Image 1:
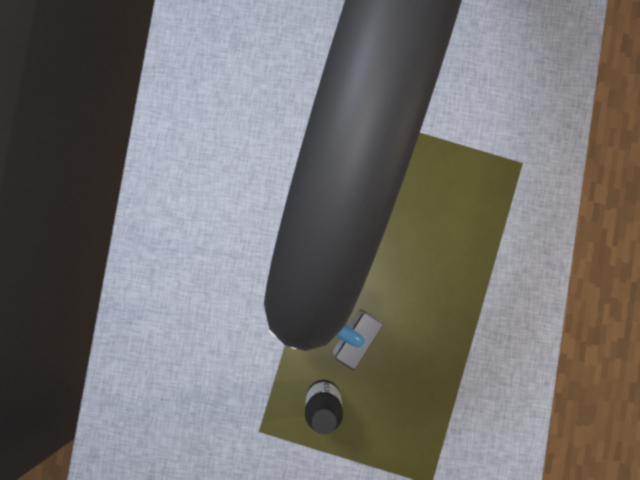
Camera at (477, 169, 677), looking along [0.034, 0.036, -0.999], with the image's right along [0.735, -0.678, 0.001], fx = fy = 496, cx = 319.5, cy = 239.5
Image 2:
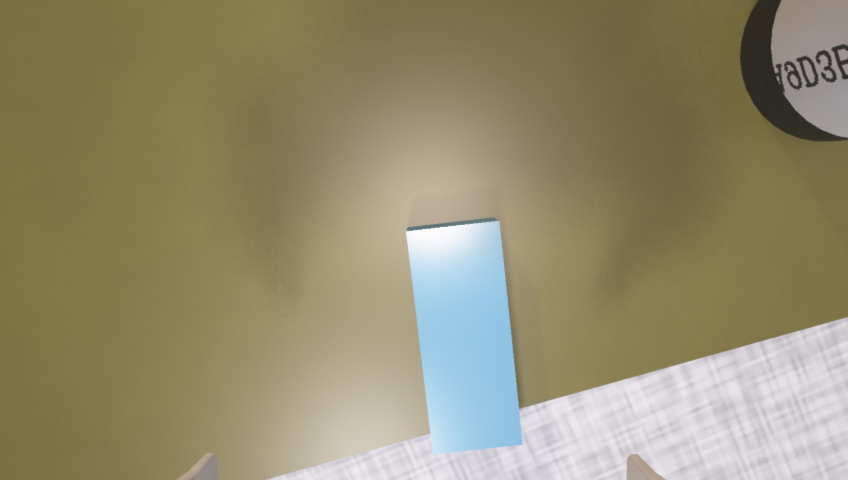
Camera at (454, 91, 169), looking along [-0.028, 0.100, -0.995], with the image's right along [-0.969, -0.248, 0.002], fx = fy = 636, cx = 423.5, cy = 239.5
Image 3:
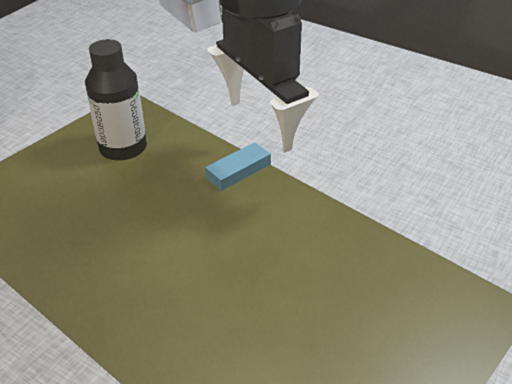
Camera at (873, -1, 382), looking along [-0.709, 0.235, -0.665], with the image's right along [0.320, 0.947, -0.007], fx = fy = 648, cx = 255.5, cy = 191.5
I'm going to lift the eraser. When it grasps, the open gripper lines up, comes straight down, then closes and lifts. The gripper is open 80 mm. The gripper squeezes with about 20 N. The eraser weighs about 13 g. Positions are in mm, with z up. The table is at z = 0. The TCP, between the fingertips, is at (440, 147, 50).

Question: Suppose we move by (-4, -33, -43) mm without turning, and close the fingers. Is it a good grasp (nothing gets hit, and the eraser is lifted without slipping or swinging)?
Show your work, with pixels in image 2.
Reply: Open fingertips: (312, 278) and (622, 279)
Their height above the table: 7 mm
Way in: clear.
The fingers overlap it by 6 mm from their tips.
Width at the pads: 23 mm
Once gripped, the pads press on it head-on.
Weight: about 13 g
Center of mass: (463, 333), 15 mm horizontally from the middle of where it's gripped
The pads can hold that.
Answer: Yes
